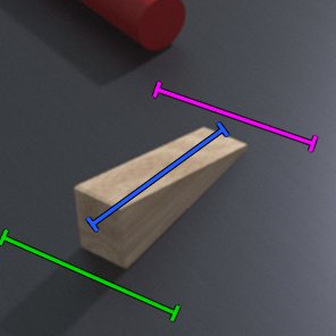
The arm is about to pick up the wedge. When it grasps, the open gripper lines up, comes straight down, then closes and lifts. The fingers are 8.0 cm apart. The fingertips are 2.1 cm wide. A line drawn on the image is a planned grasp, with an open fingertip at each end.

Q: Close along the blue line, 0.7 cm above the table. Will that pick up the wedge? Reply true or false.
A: false
